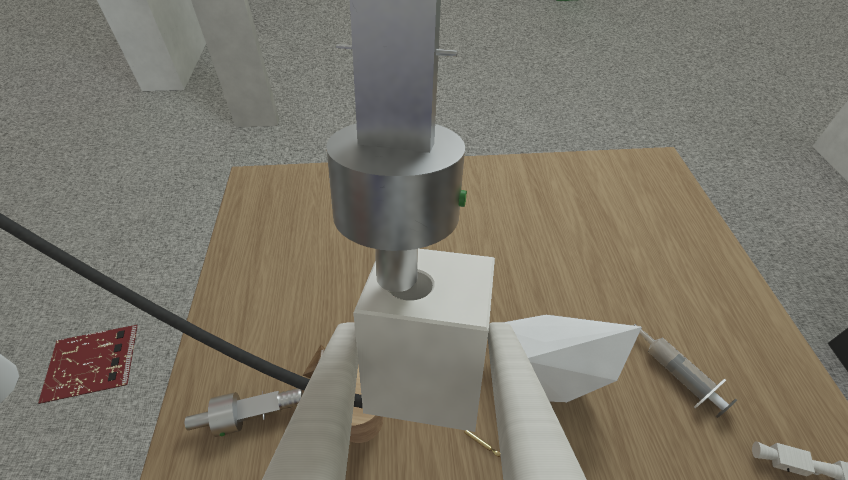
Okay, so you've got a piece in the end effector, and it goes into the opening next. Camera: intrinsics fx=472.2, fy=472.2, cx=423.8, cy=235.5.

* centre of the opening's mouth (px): (410, 283)
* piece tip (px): (396, 278)
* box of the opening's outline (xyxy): [387, 269, 432, 299]
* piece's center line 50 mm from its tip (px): (396, 91)
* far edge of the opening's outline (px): (409, 269)
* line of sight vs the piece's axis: 50 degrees
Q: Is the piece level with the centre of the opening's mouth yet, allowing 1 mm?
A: no
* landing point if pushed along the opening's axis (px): (397, 289)
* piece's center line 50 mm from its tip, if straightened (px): (392, 91)
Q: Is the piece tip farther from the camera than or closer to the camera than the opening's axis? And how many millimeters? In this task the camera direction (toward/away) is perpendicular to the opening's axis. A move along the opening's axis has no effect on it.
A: closer, 2.4 mm
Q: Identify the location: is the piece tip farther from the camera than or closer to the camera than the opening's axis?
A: closer
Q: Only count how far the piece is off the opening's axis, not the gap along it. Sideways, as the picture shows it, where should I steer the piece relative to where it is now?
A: Further right
